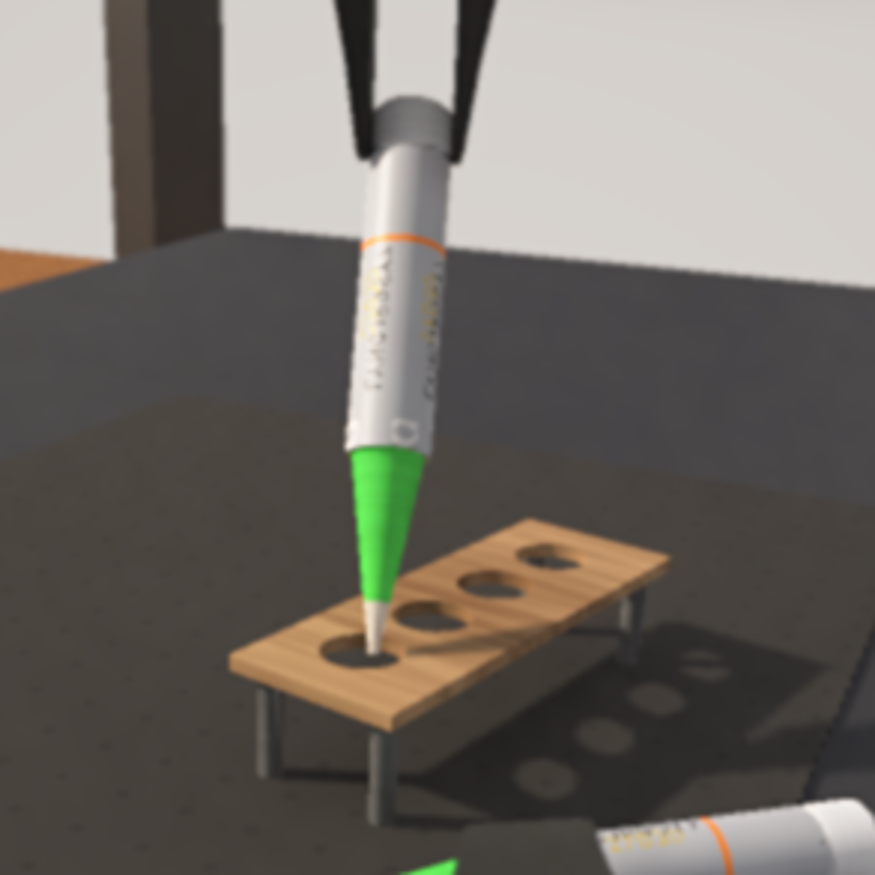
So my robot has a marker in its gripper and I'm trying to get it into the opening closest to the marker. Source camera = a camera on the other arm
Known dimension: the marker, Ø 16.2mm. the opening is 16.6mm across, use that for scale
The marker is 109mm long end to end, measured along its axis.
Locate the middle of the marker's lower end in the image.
(373, 653)
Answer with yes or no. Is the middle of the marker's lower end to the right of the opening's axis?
Yes
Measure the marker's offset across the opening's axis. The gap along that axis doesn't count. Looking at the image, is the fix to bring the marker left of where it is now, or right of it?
The fix is to bring it left.
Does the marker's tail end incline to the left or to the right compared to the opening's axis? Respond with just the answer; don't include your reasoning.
Right
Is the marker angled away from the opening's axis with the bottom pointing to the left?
Yes
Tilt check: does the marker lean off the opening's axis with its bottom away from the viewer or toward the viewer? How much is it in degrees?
32° toward
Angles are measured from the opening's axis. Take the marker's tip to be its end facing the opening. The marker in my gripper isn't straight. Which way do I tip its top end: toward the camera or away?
Toward the camera.
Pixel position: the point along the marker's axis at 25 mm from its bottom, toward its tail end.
(383, 524)
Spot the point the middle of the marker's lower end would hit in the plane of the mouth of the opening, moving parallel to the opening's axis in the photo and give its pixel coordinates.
(373, 656)
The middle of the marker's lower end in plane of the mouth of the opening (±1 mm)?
Yes
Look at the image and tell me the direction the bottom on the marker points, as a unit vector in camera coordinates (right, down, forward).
[-0.07, 0.99, -0.14]
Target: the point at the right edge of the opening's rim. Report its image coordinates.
(405, 652)
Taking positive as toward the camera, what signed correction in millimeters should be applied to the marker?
-2.4 mm
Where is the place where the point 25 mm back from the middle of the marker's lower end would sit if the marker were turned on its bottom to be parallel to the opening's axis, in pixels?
(377, 528)
